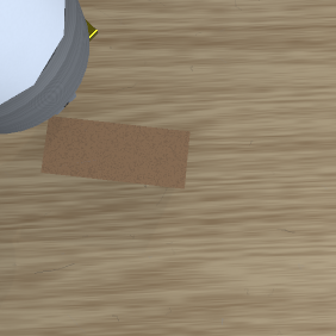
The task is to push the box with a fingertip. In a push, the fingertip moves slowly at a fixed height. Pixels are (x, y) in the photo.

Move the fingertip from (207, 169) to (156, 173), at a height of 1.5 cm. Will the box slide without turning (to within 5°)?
No.
